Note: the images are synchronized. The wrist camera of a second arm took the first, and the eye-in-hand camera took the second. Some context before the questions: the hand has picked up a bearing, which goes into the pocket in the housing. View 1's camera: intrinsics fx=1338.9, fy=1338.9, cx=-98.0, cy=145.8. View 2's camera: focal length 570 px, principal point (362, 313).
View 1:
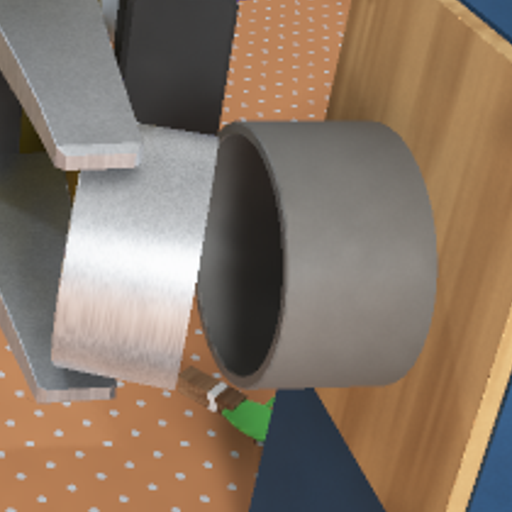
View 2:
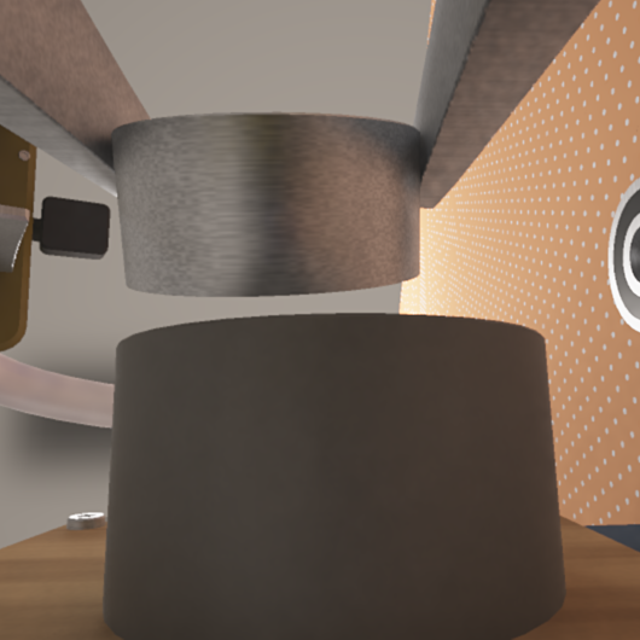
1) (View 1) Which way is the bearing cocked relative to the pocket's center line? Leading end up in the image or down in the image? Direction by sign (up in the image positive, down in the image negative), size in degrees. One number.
-12
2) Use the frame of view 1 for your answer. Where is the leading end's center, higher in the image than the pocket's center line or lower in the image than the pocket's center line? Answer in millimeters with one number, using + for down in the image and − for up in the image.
1.5
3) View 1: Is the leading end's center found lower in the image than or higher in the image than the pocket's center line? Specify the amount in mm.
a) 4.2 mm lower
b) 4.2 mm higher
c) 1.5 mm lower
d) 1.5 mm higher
c
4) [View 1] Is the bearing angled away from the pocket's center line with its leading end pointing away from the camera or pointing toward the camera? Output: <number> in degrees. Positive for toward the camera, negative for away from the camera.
18
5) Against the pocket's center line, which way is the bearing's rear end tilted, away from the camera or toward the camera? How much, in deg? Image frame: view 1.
Away, 18°
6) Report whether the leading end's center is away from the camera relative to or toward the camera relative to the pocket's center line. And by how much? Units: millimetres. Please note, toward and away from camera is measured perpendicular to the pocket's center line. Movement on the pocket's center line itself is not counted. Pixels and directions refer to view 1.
Toward, 19.7 mm
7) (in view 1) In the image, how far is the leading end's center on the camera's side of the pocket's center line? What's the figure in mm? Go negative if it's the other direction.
19.7
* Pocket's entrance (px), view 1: (234, 254)
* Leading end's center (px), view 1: (196, 262)
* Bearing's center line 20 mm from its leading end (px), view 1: (87, 242)
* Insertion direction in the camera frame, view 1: [0.99, -0.01, 0.11]
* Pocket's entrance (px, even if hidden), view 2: (334, 349)
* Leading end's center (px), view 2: (278, 275)
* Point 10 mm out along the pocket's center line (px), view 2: (333, 275)
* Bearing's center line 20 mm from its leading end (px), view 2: (272, 150)
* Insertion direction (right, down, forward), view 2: [0.03, 0.98, -0.18]
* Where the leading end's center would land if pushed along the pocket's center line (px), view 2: (278, 363)
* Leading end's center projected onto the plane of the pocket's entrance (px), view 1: (273, 261)
